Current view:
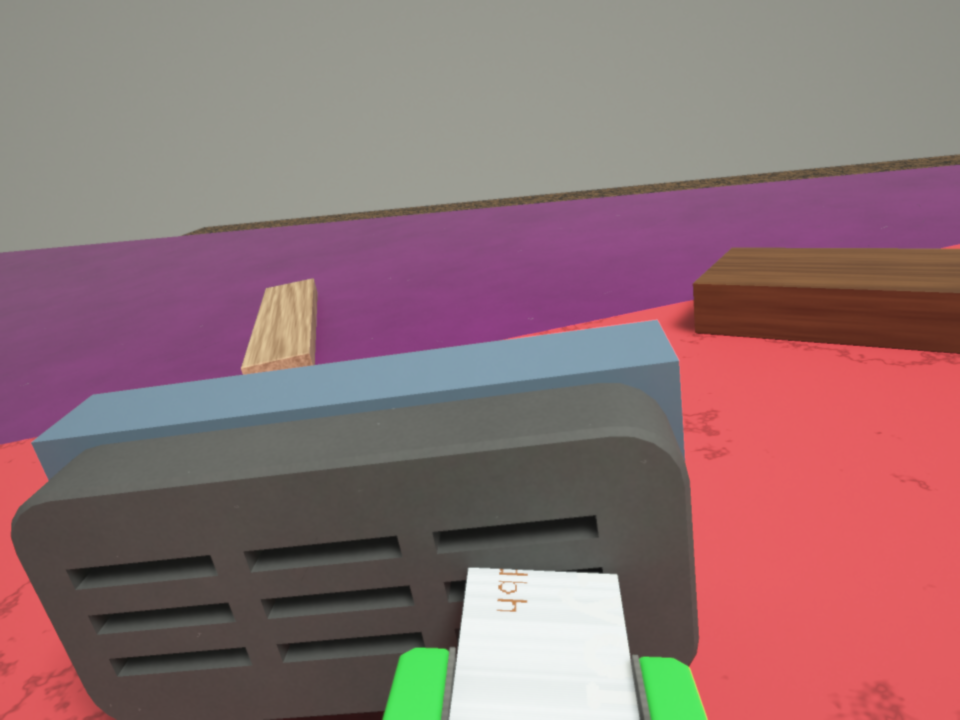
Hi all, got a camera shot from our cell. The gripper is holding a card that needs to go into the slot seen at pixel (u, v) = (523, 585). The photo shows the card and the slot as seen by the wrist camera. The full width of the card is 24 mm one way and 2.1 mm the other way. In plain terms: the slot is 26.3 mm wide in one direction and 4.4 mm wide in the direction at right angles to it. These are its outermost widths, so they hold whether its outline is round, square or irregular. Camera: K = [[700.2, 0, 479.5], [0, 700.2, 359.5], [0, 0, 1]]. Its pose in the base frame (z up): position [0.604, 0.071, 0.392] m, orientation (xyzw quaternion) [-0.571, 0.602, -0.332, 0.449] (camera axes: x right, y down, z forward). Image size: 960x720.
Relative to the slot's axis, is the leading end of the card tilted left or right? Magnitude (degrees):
Right, 1°
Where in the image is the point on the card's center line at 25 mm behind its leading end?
[543, 706]
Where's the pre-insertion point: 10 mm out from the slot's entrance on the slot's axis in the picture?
[524, 630]
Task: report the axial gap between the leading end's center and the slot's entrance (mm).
0.4 mm
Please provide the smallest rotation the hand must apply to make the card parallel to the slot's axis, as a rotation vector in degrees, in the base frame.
[0, 1, 1]
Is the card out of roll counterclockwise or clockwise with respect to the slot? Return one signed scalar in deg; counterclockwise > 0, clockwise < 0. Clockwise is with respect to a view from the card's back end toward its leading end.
-9
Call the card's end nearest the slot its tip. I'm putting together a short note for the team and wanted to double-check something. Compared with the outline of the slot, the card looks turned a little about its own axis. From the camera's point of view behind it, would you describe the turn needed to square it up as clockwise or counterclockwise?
Counterclockwise
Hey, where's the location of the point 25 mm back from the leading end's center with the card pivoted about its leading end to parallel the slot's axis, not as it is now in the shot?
[547, 704]
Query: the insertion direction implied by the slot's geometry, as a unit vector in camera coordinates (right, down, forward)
[0.05, -0.39, 0.92]
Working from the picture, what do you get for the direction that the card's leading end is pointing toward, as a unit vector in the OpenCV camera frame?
[0.07, -0.41, 0.91]
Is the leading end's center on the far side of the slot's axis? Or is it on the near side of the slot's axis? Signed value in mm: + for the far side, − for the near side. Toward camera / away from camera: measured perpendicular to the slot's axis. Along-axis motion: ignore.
-2.3
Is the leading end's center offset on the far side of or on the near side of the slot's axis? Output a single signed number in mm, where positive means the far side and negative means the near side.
-2.3
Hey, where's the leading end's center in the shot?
[542, 575]
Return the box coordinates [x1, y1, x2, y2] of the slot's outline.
[443, 566, 605, 602]
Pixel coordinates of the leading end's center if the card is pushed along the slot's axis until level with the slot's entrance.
[542, 573]
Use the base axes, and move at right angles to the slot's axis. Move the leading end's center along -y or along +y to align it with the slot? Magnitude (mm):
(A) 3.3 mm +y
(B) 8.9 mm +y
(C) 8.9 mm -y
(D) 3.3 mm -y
A
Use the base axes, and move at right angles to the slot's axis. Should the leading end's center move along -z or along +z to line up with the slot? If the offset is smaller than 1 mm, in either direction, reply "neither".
-z
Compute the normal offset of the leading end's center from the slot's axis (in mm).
3.8 mm
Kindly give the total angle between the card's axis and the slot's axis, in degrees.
1°
